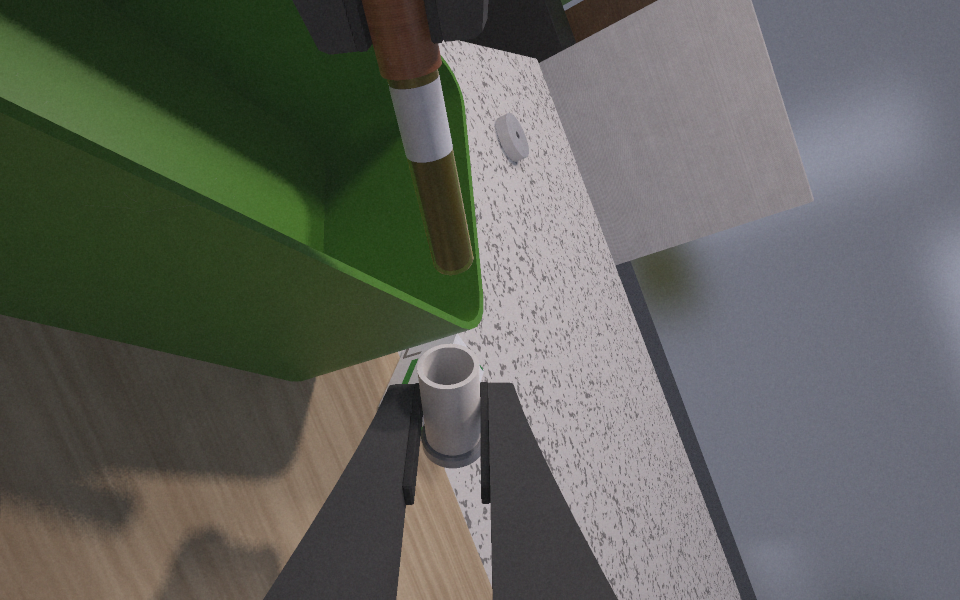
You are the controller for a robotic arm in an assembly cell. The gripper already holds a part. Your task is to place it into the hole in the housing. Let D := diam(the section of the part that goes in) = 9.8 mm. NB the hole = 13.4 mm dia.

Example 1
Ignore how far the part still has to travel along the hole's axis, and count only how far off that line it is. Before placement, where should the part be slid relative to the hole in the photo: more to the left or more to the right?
It should be slid more to the left.
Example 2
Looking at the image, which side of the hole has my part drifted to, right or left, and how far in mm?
Right, 3 mm
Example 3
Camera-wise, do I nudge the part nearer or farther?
nearer
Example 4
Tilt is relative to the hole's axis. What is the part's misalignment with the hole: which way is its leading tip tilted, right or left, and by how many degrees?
Right, 7 degrees
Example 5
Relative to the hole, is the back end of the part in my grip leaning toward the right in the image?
No
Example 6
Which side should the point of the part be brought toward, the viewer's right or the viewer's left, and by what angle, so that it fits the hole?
The viewer's left, 7°
